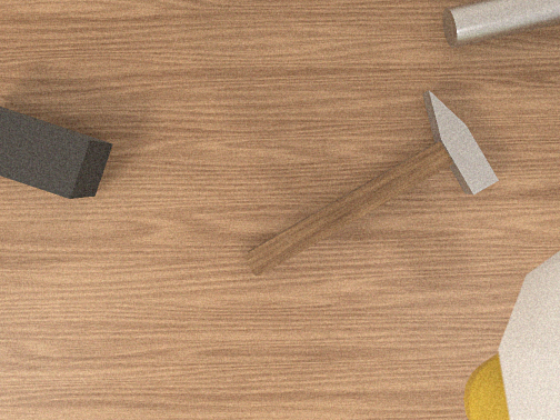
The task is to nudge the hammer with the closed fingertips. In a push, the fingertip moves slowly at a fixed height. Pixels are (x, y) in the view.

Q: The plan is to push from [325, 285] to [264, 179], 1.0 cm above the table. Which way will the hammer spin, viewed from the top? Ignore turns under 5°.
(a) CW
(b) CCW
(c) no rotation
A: a
